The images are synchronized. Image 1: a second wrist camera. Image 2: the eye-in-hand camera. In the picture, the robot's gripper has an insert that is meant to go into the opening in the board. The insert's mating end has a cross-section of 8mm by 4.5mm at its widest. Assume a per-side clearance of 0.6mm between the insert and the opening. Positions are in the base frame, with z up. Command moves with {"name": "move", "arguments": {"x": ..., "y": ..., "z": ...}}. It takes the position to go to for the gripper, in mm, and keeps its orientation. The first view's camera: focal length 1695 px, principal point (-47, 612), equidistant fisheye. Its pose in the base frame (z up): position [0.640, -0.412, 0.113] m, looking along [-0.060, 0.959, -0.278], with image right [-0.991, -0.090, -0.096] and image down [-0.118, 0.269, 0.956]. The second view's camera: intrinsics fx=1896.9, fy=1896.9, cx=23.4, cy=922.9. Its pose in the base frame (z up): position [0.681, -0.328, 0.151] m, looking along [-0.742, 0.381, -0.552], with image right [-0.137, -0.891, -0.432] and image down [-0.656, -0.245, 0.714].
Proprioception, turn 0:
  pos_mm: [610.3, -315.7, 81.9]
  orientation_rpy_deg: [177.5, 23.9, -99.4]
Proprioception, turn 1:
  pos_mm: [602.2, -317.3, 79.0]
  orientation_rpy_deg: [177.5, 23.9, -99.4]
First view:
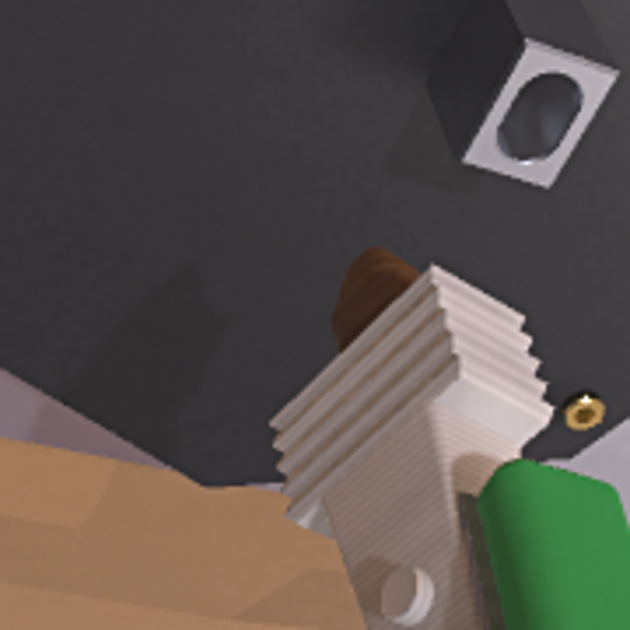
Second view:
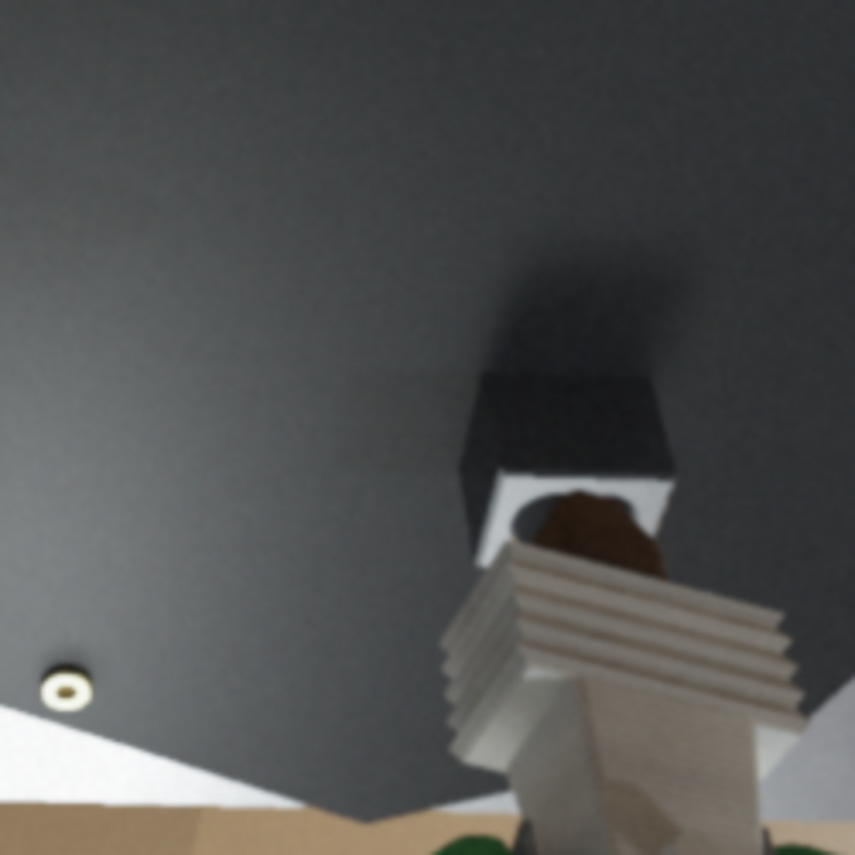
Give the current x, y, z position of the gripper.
[602.2, -317.3, 79.0]
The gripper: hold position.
{"name": "move", "arguments": {"x": 602.2, "y": -317.3, "z": 79.0}}
